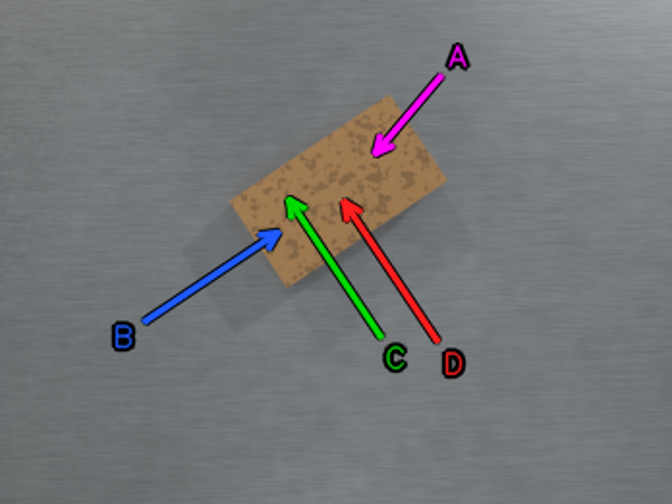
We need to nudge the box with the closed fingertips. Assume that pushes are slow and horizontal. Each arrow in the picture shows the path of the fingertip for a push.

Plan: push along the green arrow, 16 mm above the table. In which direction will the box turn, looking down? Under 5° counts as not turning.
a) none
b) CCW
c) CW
c
